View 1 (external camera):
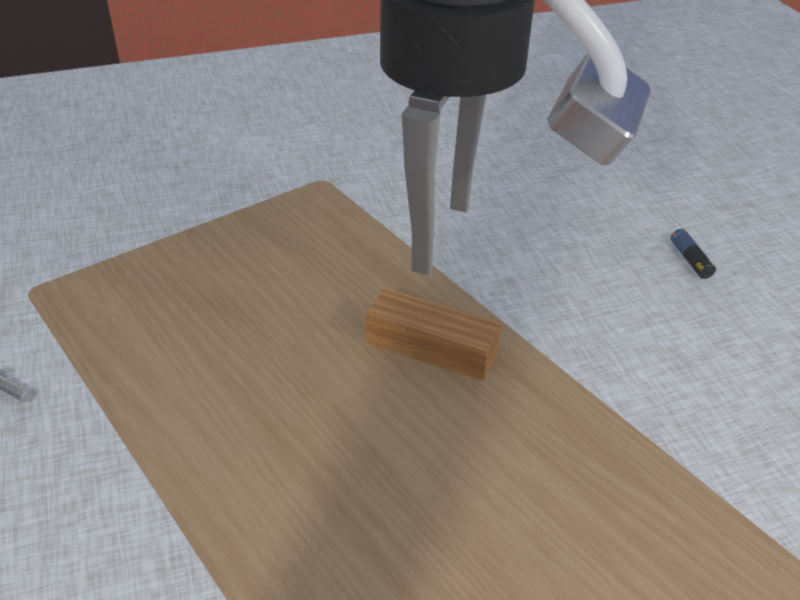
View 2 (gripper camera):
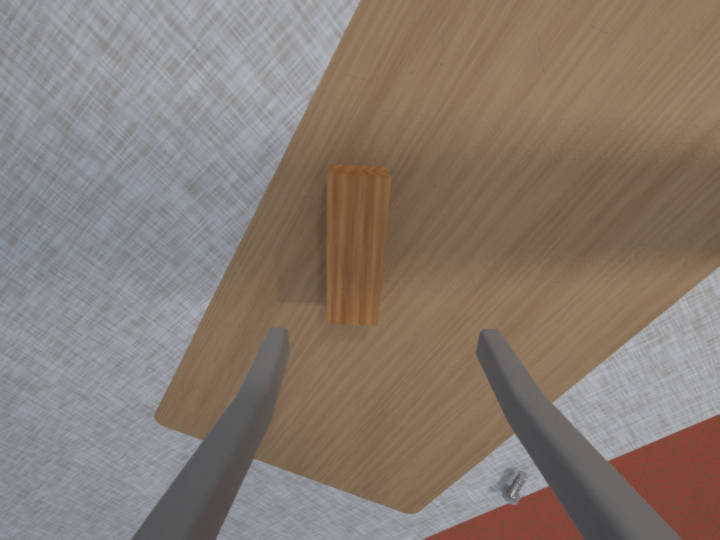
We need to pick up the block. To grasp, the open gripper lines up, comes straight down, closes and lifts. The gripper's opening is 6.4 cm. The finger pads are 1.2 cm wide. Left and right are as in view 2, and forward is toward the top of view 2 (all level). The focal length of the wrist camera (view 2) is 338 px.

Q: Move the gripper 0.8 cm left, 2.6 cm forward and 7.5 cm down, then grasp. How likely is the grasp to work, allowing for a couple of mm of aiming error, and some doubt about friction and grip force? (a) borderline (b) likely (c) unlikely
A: c

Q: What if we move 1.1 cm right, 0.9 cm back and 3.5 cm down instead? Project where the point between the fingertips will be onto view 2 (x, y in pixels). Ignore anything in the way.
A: [402, 307]

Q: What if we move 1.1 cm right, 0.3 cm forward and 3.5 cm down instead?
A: [403, 283]
